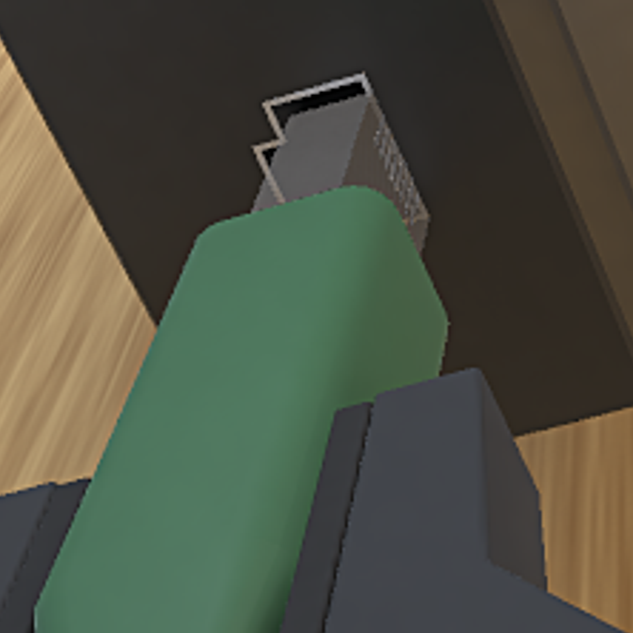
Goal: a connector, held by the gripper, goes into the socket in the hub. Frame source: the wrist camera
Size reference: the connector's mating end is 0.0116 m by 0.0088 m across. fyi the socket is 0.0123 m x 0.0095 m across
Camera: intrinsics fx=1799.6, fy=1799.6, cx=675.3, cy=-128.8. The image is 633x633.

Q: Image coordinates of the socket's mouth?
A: (346, 160)
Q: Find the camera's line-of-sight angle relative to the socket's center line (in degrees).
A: 34
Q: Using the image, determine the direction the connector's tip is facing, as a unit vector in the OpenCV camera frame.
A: [0.01, -0.39, 0.92]
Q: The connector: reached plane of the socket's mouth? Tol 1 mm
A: Yes
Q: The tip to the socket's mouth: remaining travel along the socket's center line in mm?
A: 0.1 mm
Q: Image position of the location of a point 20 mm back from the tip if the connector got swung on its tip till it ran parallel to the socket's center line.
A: (308, 332)
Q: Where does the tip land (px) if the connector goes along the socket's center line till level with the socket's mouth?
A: (361, 165)
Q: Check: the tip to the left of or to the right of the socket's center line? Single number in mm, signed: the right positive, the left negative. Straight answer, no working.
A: +1.1
